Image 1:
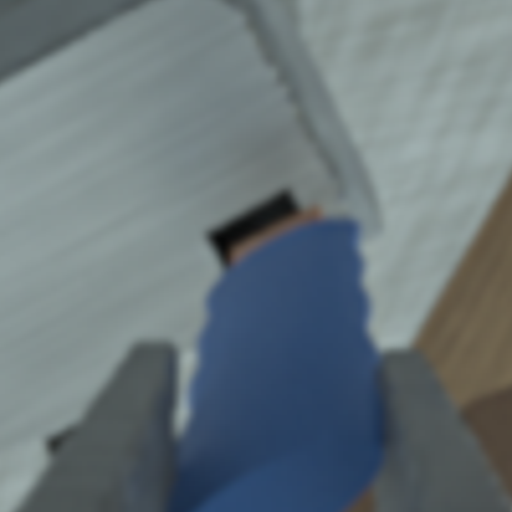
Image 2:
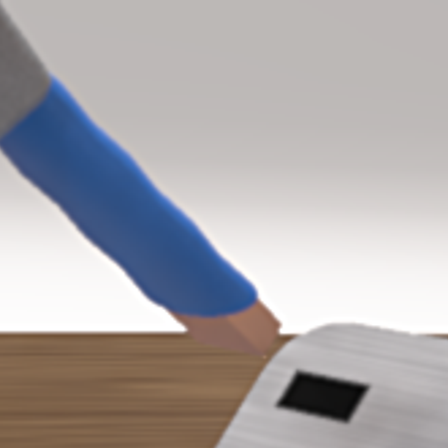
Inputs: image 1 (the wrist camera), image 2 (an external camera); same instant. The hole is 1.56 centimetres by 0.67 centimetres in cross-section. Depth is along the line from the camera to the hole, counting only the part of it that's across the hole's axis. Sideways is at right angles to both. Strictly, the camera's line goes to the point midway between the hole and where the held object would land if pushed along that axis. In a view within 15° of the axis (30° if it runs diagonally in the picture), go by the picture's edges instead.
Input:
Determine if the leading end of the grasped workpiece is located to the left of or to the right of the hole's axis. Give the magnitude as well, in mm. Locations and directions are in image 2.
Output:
2.1 mm left
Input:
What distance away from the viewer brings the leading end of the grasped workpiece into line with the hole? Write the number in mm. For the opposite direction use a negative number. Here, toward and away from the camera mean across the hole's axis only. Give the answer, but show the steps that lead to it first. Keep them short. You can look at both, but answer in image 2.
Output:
Image 2: tip at (241, 334), hole at (322, 396)
Image 1: tip at (284, 241), hole at (256, 228)
Let g be the gap along the axis, d the offset away from image 2's camera, and s the offset to the right in image 2
s ≈ -2.1 mm
In image 2 it looks 14.4 mm out along the axis: 0.77 g + 0.64 d = 14.4
In image 1 it looks 4.3 mm across the axis (right is positive): 0.97 d + 0.22 s = 4.3
Solving: g = 14.6 mm, d = 4.9 mm
Answer: -4.9
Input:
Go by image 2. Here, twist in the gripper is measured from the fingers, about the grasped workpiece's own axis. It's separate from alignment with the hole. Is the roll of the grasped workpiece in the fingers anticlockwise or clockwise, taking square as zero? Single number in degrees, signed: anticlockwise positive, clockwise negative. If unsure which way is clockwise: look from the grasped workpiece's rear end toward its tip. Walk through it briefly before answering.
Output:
Across its tip, its midline runs from (231, 349) to (250, 319)
Square in the fingers, that would run from (227, 346) to (255, 322)
So it's rolled about 30° anticlockwise
Answer: 30
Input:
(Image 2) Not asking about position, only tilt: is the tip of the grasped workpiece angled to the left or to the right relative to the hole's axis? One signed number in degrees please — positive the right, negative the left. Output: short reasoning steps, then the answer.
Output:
Tip at (241, 334)
30 mm back along its center line: (118, 209)
If it were straight, that would be at (118, 209)
The difference has a component of 0.0 px to the right
At about 7.49 px/mm, that's 0.0 / 7.49 = 0.0 mm
Its rear end leans asin(0.0 / 30) = 0° that way
Answer: 0
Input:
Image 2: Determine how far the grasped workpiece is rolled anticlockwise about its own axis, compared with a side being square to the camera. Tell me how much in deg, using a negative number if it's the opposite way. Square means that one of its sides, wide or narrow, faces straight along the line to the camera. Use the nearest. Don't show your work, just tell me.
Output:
22
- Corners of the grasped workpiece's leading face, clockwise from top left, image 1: (235, 248), (316, 203), (332, 234), (252, 279)
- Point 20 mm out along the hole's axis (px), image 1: (251, 271)
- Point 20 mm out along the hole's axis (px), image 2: (245, 317)
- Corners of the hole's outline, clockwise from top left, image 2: (296, 369), (371, 385), (348, 424), (273, 407)
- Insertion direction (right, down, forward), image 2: [0.62, 0.48, 0.61]
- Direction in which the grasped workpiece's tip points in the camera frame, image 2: [0.62, 0.48, 0.61]
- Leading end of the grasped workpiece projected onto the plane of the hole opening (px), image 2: (296, 390)
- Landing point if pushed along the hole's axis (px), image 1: (285, 212)
